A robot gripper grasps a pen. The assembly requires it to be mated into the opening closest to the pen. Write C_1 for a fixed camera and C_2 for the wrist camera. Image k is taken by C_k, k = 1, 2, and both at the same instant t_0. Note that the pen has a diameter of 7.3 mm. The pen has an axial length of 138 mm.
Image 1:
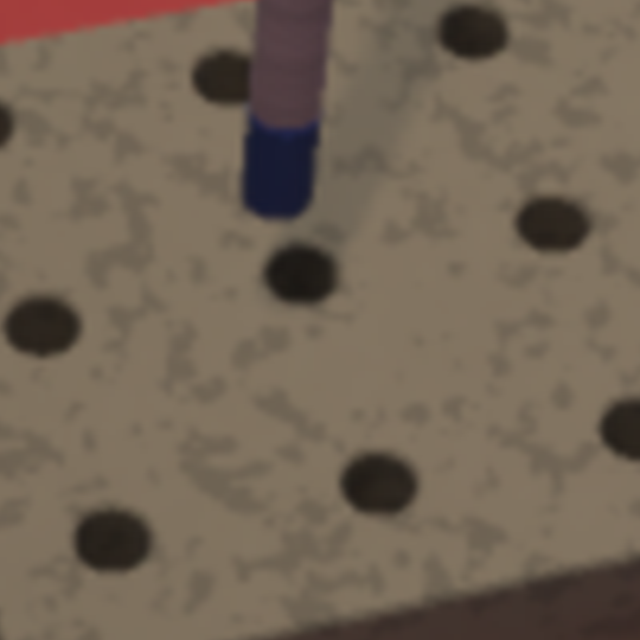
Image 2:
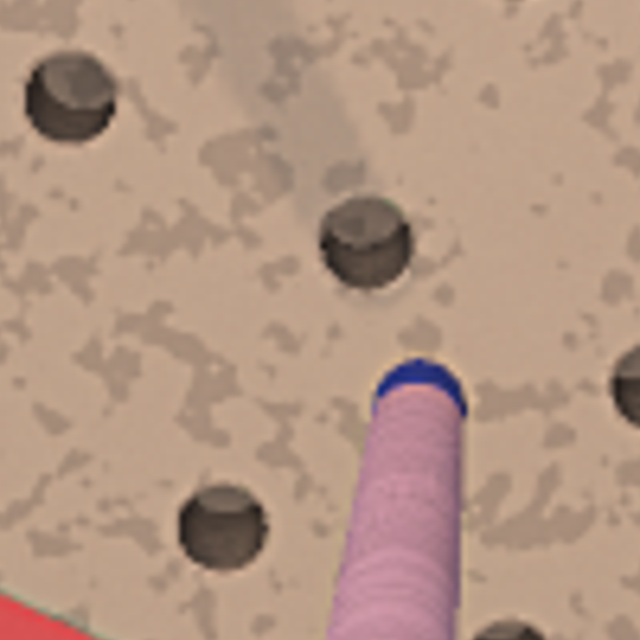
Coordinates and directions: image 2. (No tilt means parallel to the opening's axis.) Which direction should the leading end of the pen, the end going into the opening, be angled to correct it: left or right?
left
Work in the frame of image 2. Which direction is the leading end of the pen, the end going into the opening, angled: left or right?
right
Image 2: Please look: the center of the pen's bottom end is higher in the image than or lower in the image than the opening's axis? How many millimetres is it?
8.5 mm lower
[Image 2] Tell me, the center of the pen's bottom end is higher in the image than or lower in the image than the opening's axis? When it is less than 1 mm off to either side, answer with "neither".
Lower
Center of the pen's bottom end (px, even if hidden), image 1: (275, 202)
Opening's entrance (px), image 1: (300, 272)
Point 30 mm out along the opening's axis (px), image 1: (316, 84)
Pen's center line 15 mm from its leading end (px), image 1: (286, 93)
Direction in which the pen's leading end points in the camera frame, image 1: [-0.11, 0.69, 0.72]
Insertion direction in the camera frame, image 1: [-0.09, 0.62, 0.78]
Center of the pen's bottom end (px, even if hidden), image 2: (420, 403)
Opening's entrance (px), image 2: (367, 246)
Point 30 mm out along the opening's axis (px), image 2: (375, 319)
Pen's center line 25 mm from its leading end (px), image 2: (413, 455)
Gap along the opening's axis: 21.8 mm
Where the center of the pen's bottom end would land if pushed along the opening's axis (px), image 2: (411, 344)
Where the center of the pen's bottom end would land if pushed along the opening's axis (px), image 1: (265, 336)
